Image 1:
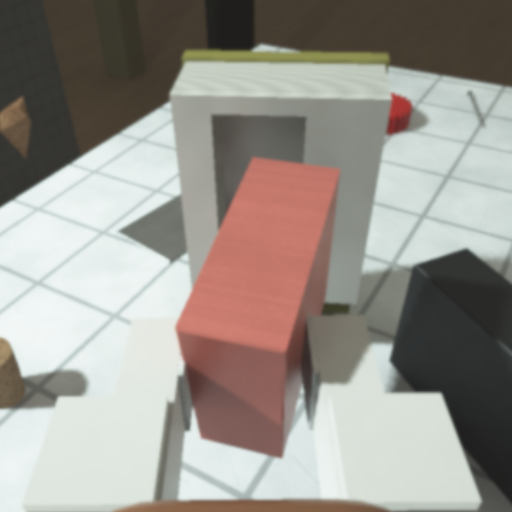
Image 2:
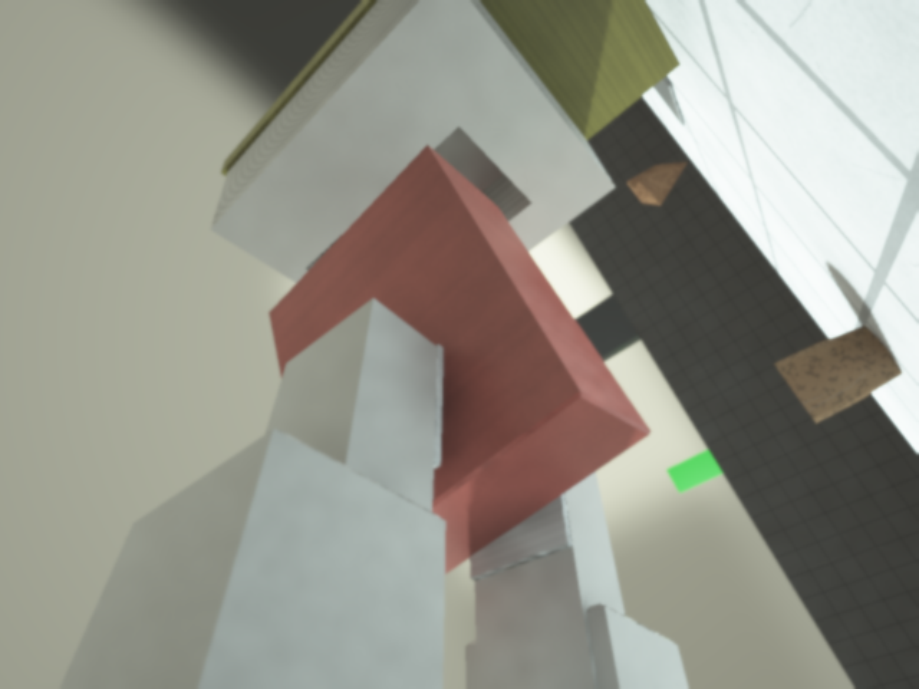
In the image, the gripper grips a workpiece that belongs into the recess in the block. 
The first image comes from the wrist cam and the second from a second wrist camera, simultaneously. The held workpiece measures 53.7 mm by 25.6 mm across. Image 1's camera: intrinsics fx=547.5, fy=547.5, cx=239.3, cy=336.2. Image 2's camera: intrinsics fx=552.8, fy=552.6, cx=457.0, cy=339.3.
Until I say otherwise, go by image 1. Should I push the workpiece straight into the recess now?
Not yet. Tilt the workpiece's tail end 10° right and 8° to the near side, pivoting on its leading end. Move the workpiece 13.4 mm left. Then push it straight in.
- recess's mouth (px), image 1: (258, 196)
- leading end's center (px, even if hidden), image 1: (293, 232)
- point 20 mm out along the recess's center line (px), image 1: (252, 228)
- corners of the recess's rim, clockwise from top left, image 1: (210, 114), (306, 116), (296, 264), (219, 260)
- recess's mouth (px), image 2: (416, 236)
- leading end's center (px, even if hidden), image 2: (383, 258)
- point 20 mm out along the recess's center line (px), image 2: (423, 282)
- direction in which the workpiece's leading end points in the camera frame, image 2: [-0.34, -0.71, 0.61]
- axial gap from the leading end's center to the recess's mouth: 21.6 mm
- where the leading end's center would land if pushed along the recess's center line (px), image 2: (379, 207)
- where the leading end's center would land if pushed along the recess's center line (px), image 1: (296, 197)
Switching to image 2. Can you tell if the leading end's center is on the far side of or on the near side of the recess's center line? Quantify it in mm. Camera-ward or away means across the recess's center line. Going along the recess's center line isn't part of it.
10.1 mm to the near side
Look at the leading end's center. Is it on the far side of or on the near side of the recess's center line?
near side
